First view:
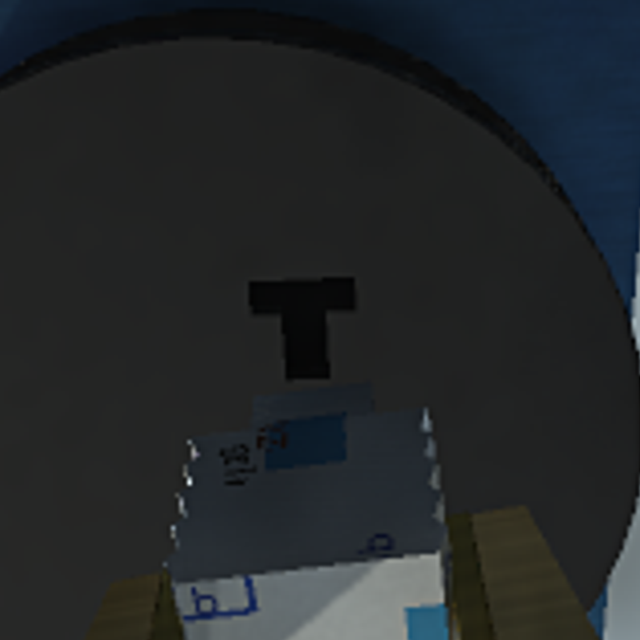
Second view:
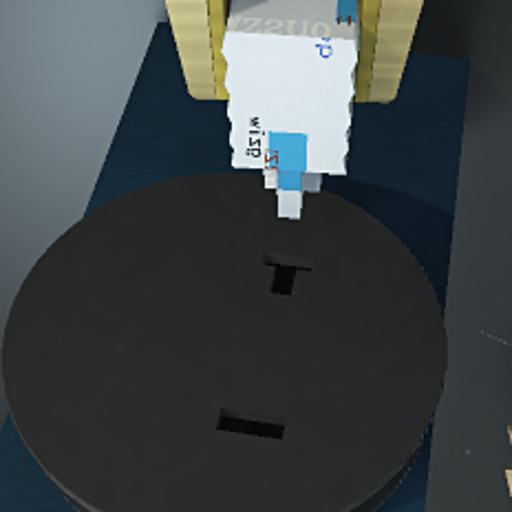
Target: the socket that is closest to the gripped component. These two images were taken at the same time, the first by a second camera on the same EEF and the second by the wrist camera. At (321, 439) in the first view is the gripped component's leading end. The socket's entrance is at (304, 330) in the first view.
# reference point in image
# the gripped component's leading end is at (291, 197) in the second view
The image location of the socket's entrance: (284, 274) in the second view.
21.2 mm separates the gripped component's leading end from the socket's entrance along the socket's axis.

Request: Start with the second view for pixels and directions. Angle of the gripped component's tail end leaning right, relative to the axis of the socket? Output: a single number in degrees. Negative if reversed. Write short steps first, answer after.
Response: Leading end at (291, 197)
30 mm back along its center line: (293, 17)
If it were straight, that would be at (293, 17)
The difference has a component of 0.0 px right
At about 7.09 px/mm, that's 0.0 / 7.09 = 0.0 mm
Its tail end leans asin(0.0 / 30) = 0° that way
=> 0
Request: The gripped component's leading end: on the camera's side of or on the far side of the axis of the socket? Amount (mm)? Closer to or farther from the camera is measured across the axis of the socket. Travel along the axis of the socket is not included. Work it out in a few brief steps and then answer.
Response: The second view: leading end at (291, 197), socket at (284, 274)
The first view: leading end at (321, 439), socket at (304, 330)
Let g be the gap along the axis, d the offset away from the second view's camera, and s the offset to the right in the second view
s ≈ 1.3 mm
In the second view it looks 13.0 mm out along the axis: 0.68 g + 0.73 d = 13.0
In the first view it looks 9.4 mm out along the axis: 0.37 g - 0.9 d - 0.24 s = 9.4
Solving: g = 21.3 mm, d = -2.0 mm
=> Camera's side, 2.0 mm
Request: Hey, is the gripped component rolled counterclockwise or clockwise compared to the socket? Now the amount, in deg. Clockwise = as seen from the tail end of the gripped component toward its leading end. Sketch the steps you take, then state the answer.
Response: Across its leading end, its midline runs from (264, 195) to (317, 199)
Matched to the socket, that would run from (265, 194) to (317, 201)
So it's rolled about 5° counterclockwise
=> Counterclockwise, 5°
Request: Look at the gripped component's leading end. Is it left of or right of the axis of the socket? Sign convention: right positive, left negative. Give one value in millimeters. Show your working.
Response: Leading end at (291, 197), socket at (284, 274)
Gap along the axis ≈ 21.2 mm
Pushed straight in, it lands at (290, 281)
Its miss has a component of 5.9 px right
Scale that way ≈ 4.67 px/mm
Offset = 5.9 / 4.67 = 1.3 mm
=> 1.3
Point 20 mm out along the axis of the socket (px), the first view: (302, 415)
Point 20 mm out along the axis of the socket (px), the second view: (284, 195)
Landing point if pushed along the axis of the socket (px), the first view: (321, 346)
